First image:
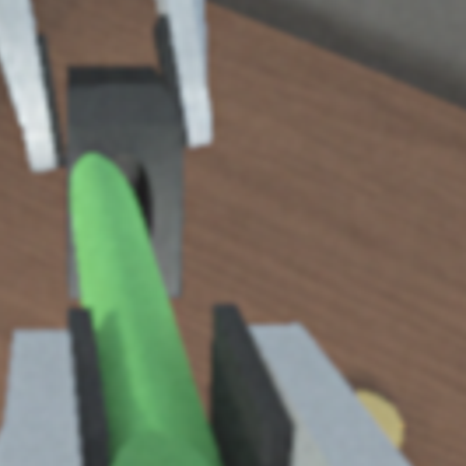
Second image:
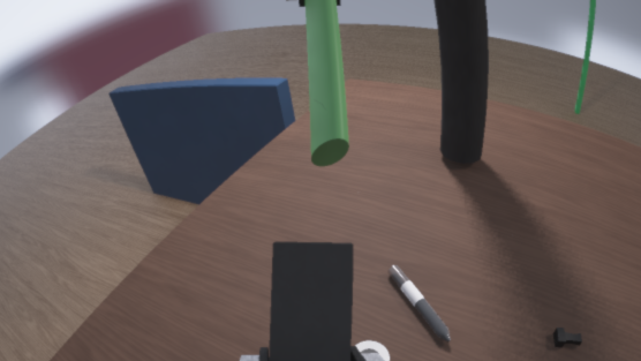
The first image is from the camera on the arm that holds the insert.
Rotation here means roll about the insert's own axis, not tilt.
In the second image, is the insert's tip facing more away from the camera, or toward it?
Toward

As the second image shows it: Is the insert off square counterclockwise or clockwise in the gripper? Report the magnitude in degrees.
Clockwise, 17°

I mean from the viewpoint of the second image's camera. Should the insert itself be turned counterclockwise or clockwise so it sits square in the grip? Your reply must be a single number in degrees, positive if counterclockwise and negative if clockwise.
17

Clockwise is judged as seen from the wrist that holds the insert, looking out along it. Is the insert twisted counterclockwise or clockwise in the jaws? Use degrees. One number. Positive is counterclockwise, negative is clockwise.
17

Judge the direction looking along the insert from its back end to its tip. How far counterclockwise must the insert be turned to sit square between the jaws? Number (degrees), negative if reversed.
-17
